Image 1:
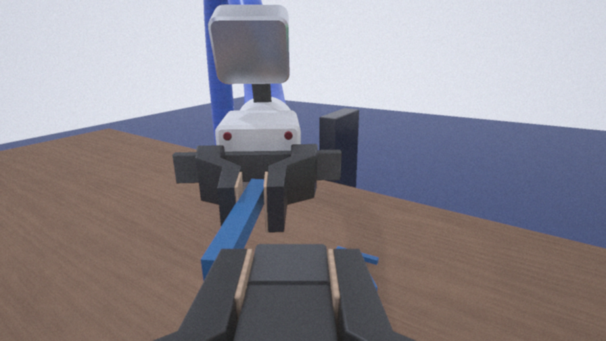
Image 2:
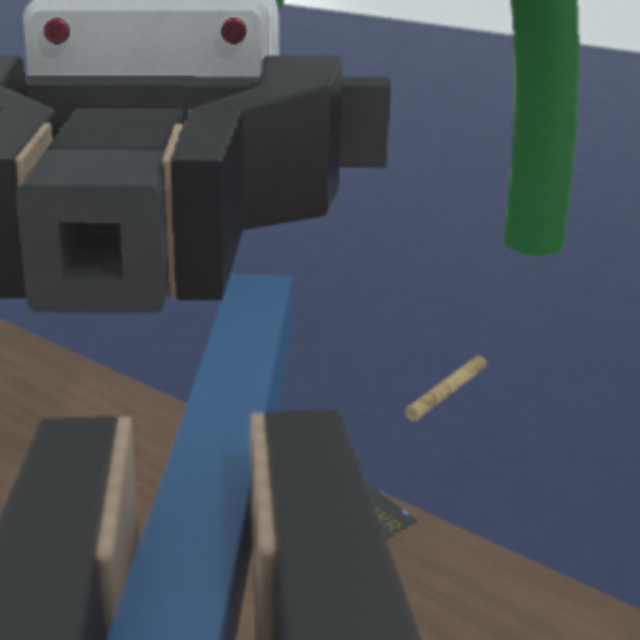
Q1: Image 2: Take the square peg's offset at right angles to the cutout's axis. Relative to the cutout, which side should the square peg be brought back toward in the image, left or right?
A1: Left
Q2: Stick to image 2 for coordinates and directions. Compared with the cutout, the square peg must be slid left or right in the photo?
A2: Left
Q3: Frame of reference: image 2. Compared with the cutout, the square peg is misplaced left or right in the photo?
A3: Right
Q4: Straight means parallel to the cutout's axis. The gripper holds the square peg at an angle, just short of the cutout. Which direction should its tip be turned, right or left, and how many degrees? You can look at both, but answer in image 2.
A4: Left, 5.5 degrees
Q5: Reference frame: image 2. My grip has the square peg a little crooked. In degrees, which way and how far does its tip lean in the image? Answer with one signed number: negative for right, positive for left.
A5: -5.5°
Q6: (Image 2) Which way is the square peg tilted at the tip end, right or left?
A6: Right
